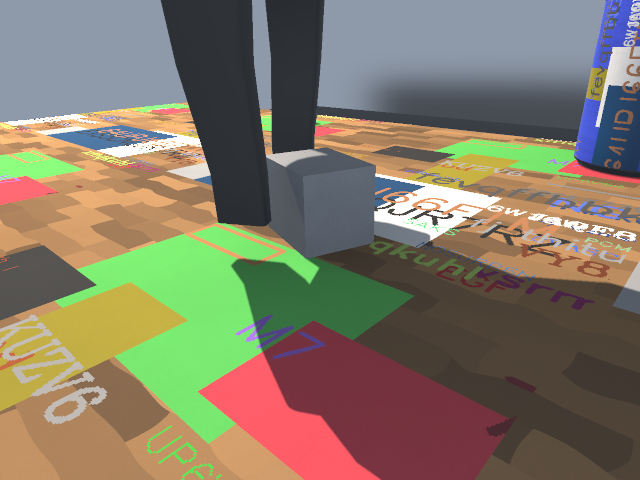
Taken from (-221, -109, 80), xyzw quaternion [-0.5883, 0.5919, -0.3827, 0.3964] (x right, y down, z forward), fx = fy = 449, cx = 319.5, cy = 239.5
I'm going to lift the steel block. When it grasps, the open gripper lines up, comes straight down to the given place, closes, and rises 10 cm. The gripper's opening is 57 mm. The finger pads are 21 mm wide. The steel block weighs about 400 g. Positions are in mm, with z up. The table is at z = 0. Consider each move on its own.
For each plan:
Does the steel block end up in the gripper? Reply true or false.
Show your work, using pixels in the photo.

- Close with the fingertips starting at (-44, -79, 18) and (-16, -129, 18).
Open fingertips: (253, 212) and (366, 191)
Their height above the table: 18 mm
Way in: clear.
The fingers overlap it by 17 mm from their tips.
Width at the pads: 33 mm
Once gripped, the pads press on it head-on.
Weight: about 400 g
Center of mass: (317, 198), 3 mm horizontally from the middle of where it's gripped
The pads can hold that.
Answer: true

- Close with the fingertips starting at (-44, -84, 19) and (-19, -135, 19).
Open fingertips: (264, 209) and (380, 190)
Their height above the table: 19 mm
Way in: clear.
The fingers overlap it by 16 mm from their tips.
Width at the pads: 33 mm
Once gripped, the pads press on it head-on.
Weight: about 400 g
Center of mass: (317, 198), 7 mm horizontally from the middle of where it's gripped
The pads can hold that.
Answer: true

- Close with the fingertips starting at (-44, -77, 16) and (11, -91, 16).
Open fingertips: (248, 217) and (291, 181)
Their height above the table: 16 mm
Way in: clear.
The fingers overlap it by 20 mm from their tips.
They meet a corner or a slope.
That's too steep for friction to hold.
Answer: false

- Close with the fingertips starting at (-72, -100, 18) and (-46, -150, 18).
Open fingertips: (299, 237) and (425, 210)
Their height above the table: 18 mm
Way in: clear.
Between the pads: nothing. They close 6 mm to the side of it.
Answer: false

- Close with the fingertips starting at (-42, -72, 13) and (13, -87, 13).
Open fingertips: (238, 220) and (284, 184)
Their height above the table: 13 mm
Way in: clear.
The fingers overlap it by 22 mm from their tips.
They meet a corner or a slope.
That's too steep for friction to hold.
Answer: false
